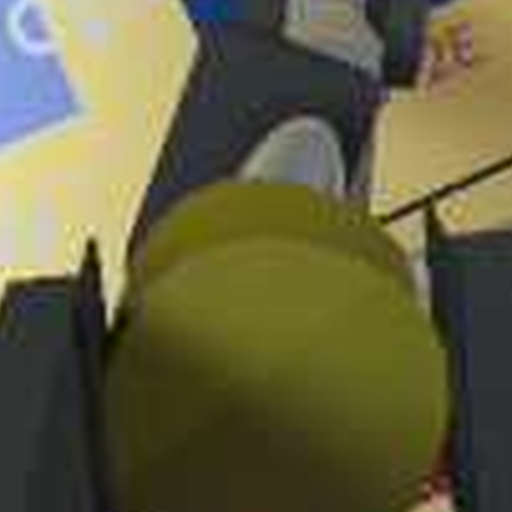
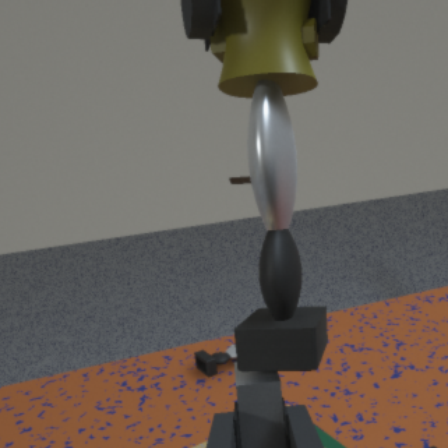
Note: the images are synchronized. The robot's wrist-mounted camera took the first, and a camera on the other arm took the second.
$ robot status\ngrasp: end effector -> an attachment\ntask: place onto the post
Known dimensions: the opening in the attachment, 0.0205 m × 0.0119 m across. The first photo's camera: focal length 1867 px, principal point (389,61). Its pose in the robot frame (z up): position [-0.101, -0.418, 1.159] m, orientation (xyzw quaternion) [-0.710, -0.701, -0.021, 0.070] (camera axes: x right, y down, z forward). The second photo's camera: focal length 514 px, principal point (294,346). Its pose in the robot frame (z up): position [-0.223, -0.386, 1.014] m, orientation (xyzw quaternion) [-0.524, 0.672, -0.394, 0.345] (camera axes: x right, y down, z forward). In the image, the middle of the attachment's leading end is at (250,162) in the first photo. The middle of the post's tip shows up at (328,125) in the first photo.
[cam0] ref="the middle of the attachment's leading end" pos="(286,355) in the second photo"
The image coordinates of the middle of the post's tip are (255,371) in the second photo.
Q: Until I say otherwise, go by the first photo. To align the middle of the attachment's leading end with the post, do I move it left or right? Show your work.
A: Leading end at (250,162), post at (328,125)
Gap along the axis ≈ 2.1 mm
Pushed straight on, it lands at (250,158)
Its miss has a component of 78.5 px left
Scale that way ≈ 8.86 px/mm
Offset = 78.5 / 8.86 = 8.9 mm
=> Right
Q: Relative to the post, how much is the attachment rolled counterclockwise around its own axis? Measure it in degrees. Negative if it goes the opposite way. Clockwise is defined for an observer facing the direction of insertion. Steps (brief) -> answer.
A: Across its leading end, its midline runs from (166,132) to (333,191)
Matched to the post, that would run from (161,157) to (339,166)
So it's rolled about 17° clockwise
=> -17
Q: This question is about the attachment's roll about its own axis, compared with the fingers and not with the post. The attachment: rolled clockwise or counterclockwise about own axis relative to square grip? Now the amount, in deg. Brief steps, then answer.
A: Across its leading end, its midline runs from (166,132) to (333,191)
Square in the fingers, that would run from (162,170) to (339,153)
So it's rolled about 26° clockwise
=> 26° clockwise
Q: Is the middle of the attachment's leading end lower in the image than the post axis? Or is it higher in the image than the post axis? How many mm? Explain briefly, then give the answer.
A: Leading end at (250,162), post at (328,125)
Gap along the axis ≈ 2.1 mm
Pushed straight on, it lands at (250,158)
Its miss has a component of 32.0 px down in the image
Scale that way ≈ 8.82 px/mm
Offset = 32.0 / 8.82 = 3.6 mm
=> 3.6 mm lower
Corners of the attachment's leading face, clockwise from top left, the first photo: (210,11), (378,73), (289,308), (123,250)
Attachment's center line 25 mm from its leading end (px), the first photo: (255,212)
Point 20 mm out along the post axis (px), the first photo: (341,157)
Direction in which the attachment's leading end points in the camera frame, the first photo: [-0.09, -0.14, 0.99]
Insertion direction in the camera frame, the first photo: [-0.10, -0.13, 0.99]
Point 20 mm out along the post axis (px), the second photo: (249,294)
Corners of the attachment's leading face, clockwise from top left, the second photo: (261,342), (328,341), (317,371), (236,372)
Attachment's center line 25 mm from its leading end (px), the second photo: (280,260)
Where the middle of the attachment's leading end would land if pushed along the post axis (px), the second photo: (286,363)
